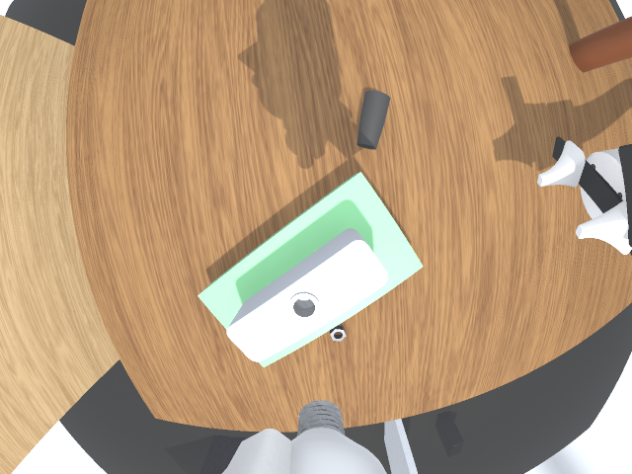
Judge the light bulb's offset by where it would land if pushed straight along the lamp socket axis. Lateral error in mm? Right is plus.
9 mm

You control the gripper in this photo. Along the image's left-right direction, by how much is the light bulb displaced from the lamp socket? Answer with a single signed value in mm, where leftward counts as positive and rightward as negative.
-9 mm

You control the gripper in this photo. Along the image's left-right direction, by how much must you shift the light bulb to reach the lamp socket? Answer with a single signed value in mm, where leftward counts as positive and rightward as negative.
+9 mm

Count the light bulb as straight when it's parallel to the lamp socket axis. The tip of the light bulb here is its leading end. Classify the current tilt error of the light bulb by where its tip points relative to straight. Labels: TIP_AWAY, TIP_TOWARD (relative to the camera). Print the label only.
TIP_AWAY

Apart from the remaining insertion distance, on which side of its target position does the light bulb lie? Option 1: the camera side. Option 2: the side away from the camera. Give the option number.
1

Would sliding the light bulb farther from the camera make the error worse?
No
